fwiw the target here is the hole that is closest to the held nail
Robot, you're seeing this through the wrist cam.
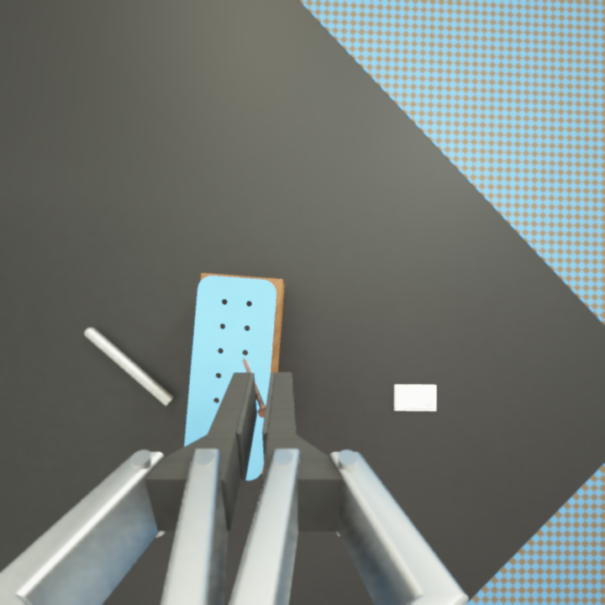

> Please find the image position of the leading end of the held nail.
[243, 357]
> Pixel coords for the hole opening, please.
[245, 352]
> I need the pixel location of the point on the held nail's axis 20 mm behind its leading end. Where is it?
[254, 386]
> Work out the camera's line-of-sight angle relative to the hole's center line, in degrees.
10
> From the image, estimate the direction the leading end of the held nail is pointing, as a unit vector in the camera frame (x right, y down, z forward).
[-0.35, -0.39, 0.85]
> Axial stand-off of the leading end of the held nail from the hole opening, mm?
Unclear from nearly end-on: probably 10 to 27 mm. A look from the side would settle it.
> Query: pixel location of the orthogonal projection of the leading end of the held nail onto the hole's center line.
[238, 358]
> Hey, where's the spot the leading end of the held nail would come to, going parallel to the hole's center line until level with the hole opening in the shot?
[249, 352]
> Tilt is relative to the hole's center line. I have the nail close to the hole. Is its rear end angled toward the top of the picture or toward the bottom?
Bottom
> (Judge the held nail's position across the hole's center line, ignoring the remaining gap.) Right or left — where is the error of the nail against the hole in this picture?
Right
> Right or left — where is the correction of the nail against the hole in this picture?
Left
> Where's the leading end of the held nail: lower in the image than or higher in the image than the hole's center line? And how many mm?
0.1 mm higher
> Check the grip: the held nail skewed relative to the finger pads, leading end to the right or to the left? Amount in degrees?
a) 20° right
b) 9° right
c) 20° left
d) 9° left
c
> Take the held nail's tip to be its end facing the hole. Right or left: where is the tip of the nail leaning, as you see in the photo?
left
